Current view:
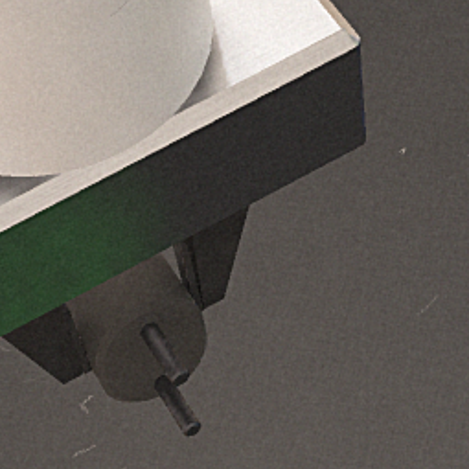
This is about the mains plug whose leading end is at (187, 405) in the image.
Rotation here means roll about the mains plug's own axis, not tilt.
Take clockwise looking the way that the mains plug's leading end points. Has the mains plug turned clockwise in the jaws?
no
